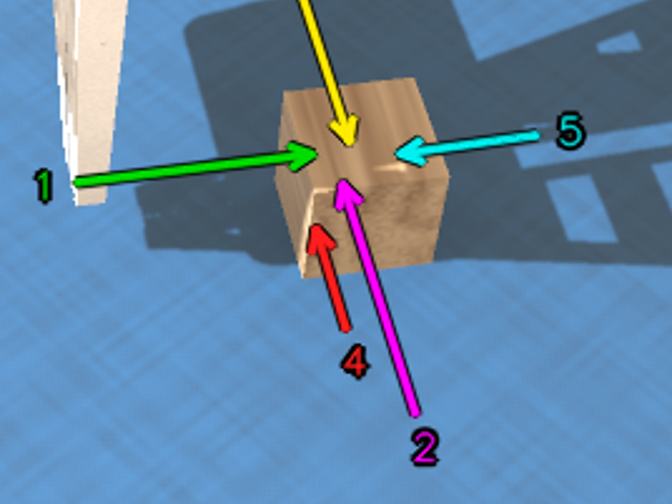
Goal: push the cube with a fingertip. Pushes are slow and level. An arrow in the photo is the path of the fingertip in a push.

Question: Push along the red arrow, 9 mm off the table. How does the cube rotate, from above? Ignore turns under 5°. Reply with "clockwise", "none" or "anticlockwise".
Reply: clockwise
